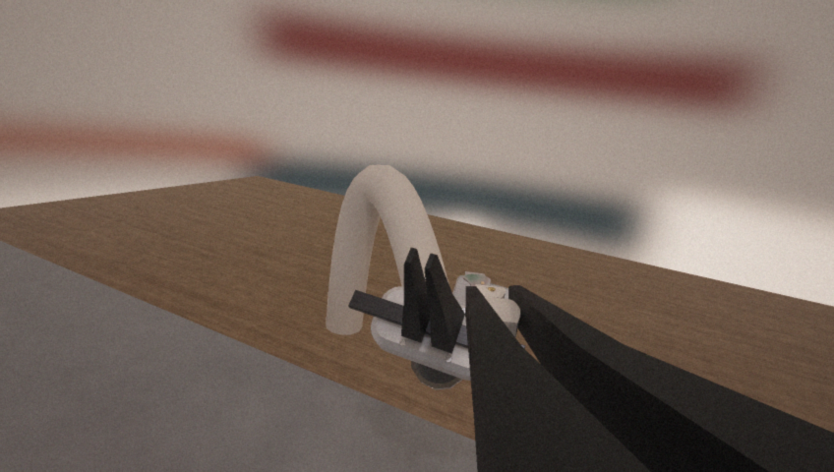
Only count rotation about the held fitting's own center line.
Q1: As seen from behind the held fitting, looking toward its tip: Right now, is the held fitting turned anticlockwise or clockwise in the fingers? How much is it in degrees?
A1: clockwise, 7.9 degrees

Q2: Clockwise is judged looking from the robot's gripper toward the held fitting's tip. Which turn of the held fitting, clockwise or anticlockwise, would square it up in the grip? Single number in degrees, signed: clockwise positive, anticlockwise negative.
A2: -7.9

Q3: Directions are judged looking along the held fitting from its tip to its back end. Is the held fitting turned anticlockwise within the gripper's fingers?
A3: yes
